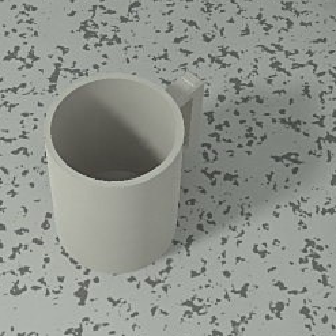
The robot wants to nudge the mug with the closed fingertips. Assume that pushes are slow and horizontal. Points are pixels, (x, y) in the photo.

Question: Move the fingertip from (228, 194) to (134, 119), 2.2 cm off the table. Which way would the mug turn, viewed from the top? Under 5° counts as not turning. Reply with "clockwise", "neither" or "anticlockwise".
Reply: anticlockwise
